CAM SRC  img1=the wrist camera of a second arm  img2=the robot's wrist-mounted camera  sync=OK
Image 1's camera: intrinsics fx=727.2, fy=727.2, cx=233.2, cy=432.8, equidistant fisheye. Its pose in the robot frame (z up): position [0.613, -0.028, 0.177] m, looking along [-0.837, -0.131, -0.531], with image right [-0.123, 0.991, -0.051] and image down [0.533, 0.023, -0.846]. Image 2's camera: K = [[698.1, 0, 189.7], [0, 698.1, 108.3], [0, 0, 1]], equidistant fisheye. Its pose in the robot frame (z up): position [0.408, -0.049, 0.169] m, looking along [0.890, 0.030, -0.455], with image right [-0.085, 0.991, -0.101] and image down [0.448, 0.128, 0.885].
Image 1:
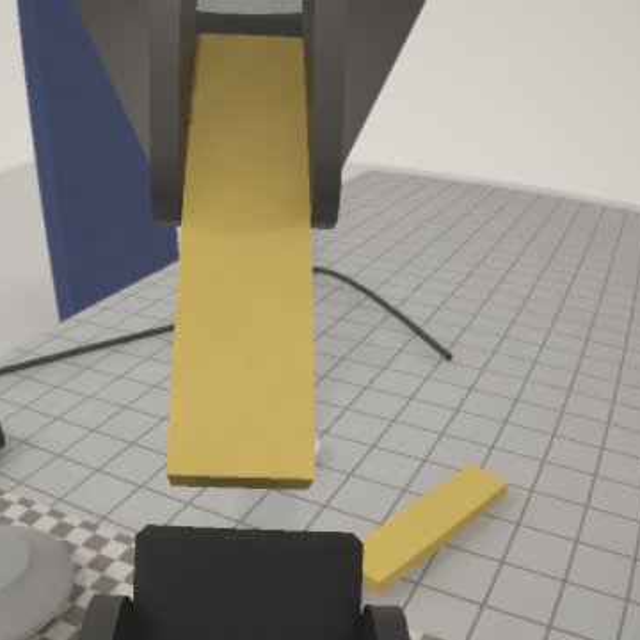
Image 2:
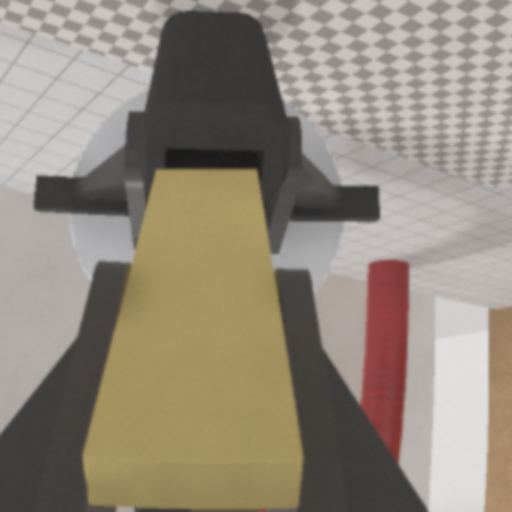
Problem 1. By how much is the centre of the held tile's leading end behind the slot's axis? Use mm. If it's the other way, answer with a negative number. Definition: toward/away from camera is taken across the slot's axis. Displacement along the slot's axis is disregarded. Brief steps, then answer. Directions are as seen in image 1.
Image 1: tip at [239, 483], slot at [249, 529]
Image 2: tip at [206, 185], slot at [214, 165]
Let g be the gap along the axis, d the offset away from image 1's camera, and s the offset to the right in image 1
s ≈ -1.5 mm
In image 1 it looks 6.1 mm out along the axis: 1.0 g = 6.1
In image 2 it looks 3.9 mm out along the axis: 0.46 g - 0.88 d + 0.04 s = 3.9
Solving: g = 6.1 mm, d = -1.3 mm
=> -1.3
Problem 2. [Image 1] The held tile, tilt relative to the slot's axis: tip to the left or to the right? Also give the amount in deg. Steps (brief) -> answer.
Tip at [239, 483]
50 mm back along its center line: [246, 177]
If it were straight, that would be at [252, 148]
The difference has a component of 5.4 px to the left
At about 6.43 px/mm, that's 5.4 / 6.43 = 0.8 mm
Its tail end leans asin(0.8 / 50) = 1° that way, so its tip points to the right
=> 1° right
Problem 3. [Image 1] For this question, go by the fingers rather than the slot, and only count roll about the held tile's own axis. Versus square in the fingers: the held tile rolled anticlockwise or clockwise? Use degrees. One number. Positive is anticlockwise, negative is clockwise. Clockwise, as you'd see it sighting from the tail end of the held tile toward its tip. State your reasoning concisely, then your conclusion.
Across its tip, its midline runs from [167, 480] to [311, 485]
Square in the fingers, that would run from [168, 481] to [311, 484]
So it's rolled about 2° anticlockwise
=> 2
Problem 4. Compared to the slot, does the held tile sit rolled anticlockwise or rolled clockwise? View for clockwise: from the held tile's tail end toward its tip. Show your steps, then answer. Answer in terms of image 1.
Across its tip, its midline runs from [167, 480] to [311, 485]
Matched to the slot, that would run from [168, 481] to [311, 484]
So it's rolled about 2° anticlockwise
=> anticlockwise
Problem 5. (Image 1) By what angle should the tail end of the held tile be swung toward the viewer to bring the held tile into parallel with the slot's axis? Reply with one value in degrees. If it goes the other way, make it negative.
10
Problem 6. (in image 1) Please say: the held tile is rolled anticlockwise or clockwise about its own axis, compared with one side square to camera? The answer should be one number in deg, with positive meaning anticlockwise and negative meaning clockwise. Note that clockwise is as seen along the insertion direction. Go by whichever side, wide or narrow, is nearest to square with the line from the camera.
2
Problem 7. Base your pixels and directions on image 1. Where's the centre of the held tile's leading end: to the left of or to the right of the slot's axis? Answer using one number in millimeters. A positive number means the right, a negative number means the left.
-1.5
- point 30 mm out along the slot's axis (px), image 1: [257, 314]
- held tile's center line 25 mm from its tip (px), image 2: [204, 237]
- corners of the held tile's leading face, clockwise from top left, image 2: [156, 169], [256, 169], [255, 200], [157, 200]
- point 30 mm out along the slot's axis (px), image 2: [215, 249]
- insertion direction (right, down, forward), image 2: [0.02, -0.39, 0.92]
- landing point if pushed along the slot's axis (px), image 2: [206, 170]
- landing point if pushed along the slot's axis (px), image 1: [238, 528]
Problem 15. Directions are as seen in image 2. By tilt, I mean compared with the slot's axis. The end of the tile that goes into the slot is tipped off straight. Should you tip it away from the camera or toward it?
toward
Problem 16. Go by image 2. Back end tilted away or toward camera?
toward
